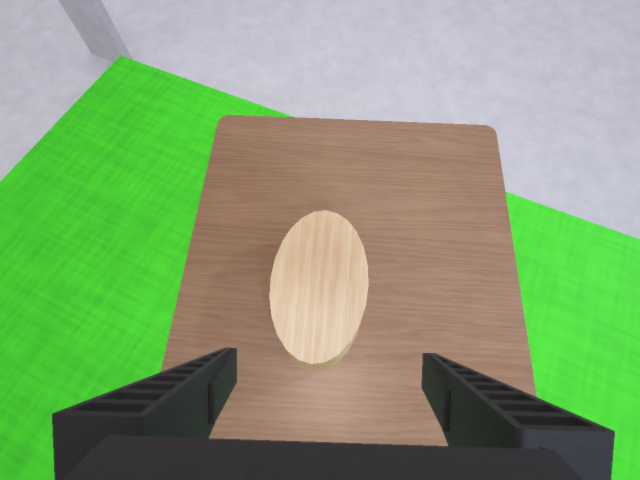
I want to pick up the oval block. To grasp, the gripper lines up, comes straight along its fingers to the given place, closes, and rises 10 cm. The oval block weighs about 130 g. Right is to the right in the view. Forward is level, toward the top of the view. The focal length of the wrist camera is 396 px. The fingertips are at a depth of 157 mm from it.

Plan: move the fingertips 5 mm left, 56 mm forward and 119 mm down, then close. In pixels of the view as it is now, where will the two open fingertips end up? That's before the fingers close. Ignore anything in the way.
(270, 307) and (371, 310)

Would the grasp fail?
No
